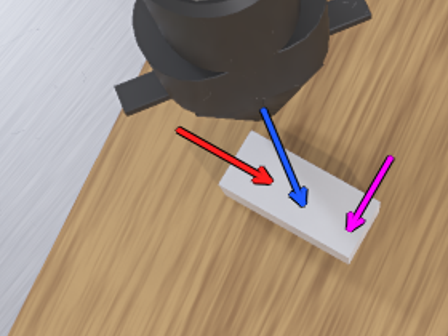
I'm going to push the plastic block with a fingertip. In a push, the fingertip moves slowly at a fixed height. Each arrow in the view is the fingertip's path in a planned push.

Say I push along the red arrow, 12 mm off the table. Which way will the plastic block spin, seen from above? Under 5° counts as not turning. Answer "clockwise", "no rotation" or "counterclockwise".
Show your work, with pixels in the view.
The push goes from [178, 130] to [269, 180].
In the view, it goes mostly right.
The center of mass is at [300, 198].
The push's line passes through the center of mass.
Pushing right, through the center of mass, slides it with almost no turn.
Answer: no rotation
